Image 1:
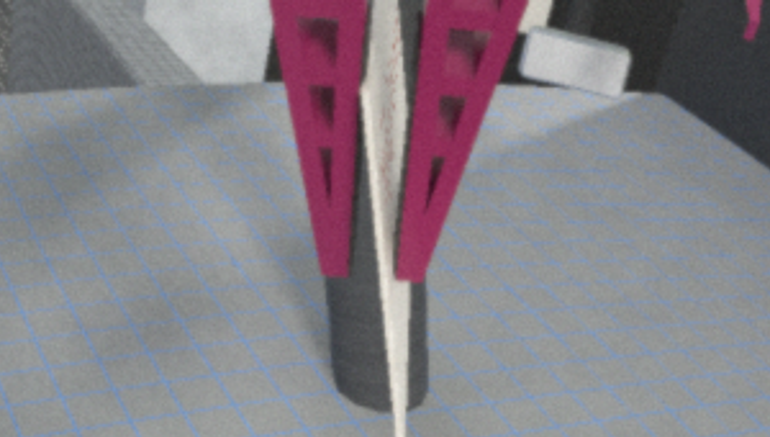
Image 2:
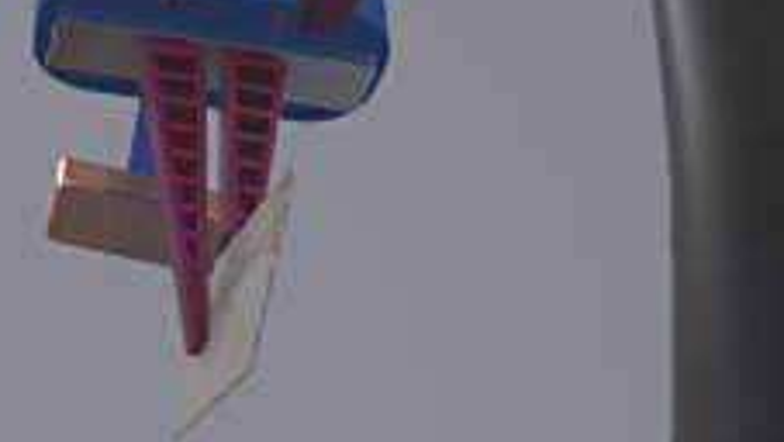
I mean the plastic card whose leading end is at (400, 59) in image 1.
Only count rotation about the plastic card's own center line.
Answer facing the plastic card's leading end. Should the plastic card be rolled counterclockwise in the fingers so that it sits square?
Yes
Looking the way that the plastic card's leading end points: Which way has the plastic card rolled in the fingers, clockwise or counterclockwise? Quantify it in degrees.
9° counterclockwise
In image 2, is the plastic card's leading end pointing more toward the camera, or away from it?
Toward
